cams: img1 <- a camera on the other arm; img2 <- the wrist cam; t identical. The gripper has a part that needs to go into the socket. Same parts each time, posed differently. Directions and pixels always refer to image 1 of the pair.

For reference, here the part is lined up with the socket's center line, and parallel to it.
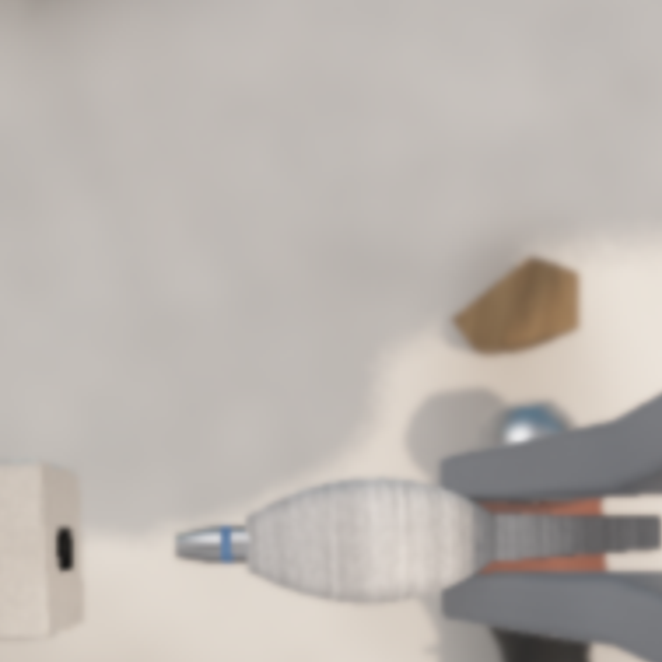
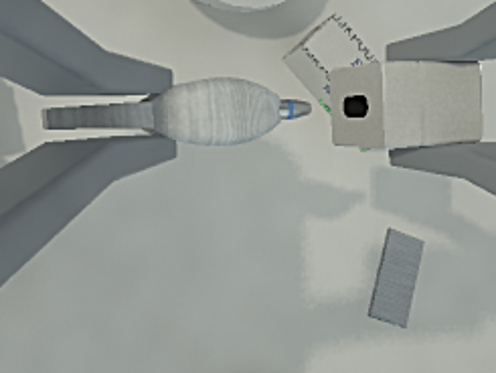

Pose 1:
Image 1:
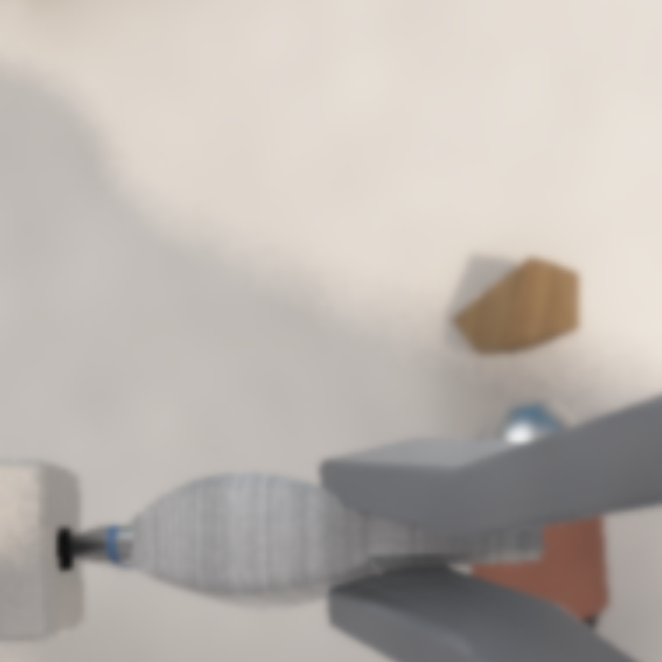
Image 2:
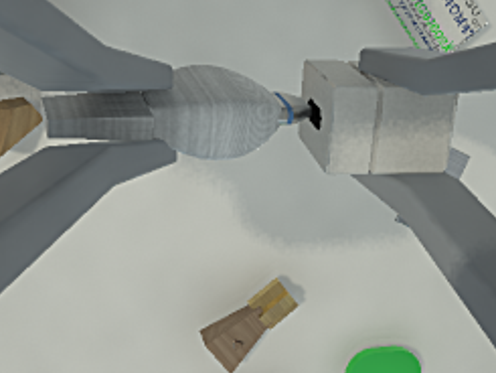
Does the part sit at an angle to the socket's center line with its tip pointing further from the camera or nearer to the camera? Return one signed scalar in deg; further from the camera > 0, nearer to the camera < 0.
11

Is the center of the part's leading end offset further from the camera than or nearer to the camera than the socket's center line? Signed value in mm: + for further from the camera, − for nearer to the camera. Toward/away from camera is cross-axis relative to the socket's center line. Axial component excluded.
4.6

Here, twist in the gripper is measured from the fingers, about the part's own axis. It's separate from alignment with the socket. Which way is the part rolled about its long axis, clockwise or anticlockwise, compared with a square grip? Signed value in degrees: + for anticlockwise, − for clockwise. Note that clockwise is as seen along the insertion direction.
-25
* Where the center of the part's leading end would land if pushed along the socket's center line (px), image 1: x=72, y=548
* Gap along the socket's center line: 0.7 mm
